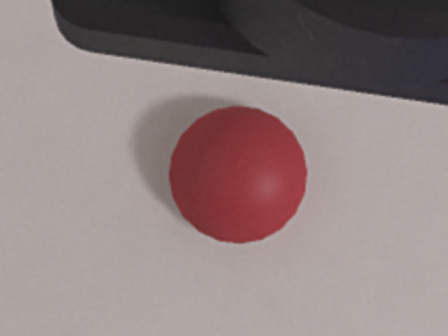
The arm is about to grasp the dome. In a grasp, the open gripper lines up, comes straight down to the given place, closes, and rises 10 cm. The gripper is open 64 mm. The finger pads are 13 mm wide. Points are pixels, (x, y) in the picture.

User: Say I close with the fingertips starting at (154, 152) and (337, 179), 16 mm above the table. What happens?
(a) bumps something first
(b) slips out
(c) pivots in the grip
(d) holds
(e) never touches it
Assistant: b
